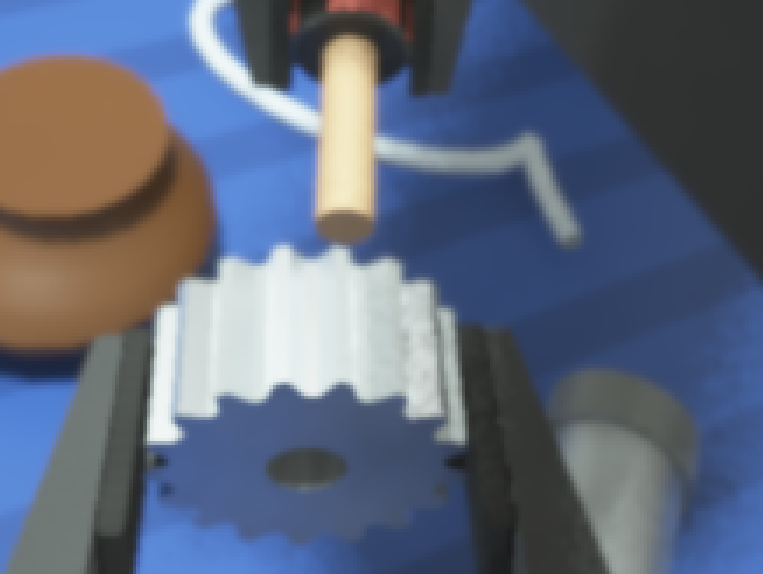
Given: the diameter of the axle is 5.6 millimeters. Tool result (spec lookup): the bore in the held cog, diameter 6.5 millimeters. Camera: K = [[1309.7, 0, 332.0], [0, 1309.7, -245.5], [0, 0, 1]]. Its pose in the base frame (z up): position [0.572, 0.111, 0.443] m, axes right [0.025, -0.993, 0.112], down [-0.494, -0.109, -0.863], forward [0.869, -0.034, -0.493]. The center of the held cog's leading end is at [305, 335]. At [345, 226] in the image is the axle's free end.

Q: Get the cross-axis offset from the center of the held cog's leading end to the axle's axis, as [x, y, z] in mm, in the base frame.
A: [0.0, -3.1, 0.0]
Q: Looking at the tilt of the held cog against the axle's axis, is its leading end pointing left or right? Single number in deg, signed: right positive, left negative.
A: -4
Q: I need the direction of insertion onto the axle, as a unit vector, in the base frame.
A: [0.99, 0.00, 0.11]
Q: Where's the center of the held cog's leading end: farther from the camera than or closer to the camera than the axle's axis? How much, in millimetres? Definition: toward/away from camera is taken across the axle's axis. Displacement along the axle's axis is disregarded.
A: 0 mm
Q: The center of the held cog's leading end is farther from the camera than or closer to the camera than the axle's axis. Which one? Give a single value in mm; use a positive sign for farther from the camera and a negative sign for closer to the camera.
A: 0
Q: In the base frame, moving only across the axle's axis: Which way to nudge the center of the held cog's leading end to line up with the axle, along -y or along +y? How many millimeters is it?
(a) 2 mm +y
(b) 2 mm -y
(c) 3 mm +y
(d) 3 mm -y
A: d
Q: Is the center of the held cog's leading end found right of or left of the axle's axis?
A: left
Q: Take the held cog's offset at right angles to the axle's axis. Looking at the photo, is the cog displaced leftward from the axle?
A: Yes
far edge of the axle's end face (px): [344, 244]
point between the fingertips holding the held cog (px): [304, 362]
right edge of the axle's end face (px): [375, 228]
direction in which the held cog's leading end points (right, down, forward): [-0.03, -0.58, 0.82]
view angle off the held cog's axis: 59°
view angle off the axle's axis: 55°
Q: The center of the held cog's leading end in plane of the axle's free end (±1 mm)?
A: no
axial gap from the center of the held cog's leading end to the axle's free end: 11 mm
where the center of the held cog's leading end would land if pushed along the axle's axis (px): [311, 223]
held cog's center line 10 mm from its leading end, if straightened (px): [298, 455]
